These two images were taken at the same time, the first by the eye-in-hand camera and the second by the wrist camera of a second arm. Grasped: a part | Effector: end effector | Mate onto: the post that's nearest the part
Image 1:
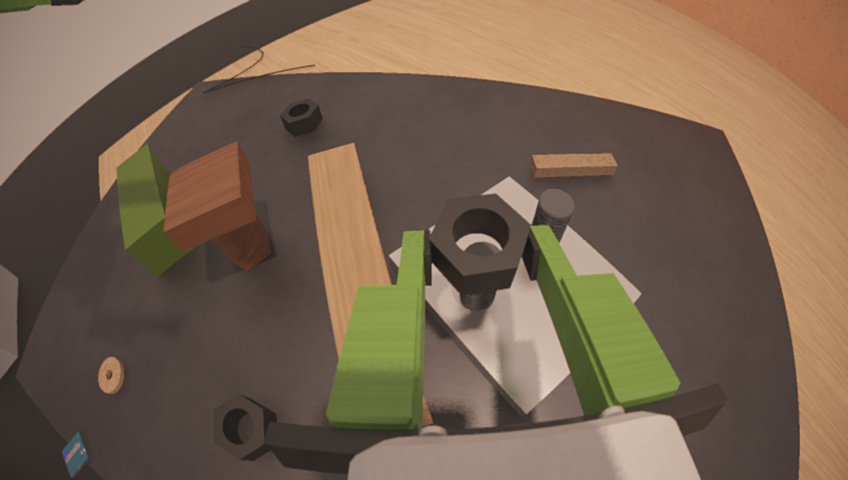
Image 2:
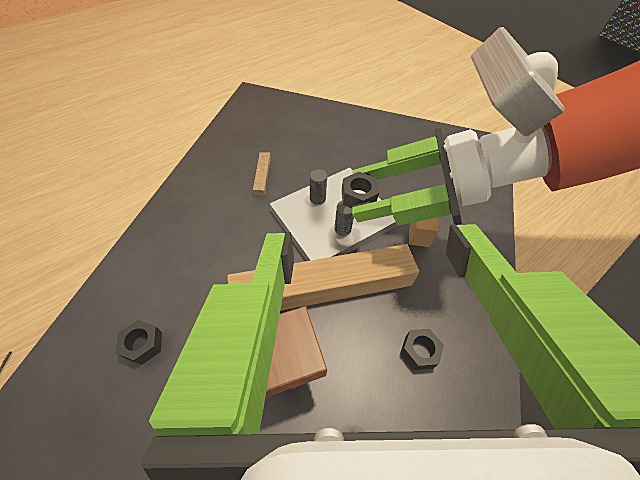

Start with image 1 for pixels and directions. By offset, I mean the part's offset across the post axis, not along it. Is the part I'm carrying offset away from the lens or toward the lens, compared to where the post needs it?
It's offset toward the lens.
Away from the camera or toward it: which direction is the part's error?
Toward the camera.
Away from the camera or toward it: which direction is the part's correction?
Away from the camera.
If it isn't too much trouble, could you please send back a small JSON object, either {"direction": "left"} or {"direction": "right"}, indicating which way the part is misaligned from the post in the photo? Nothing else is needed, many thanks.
{"direction": "left"}
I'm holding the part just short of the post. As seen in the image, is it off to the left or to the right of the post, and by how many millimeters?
To the left, 2 mm
